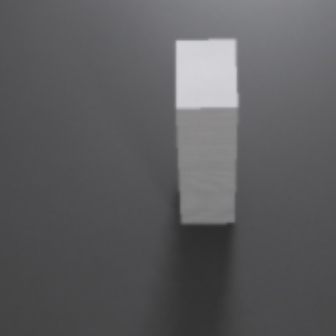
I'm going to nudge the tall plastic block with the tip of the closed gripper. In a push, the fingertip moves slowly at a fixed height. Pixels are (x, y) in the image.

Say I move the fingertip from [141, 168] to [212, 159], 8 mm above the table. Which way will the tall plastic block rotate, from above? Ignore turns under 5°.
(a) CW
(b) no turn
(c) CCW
a
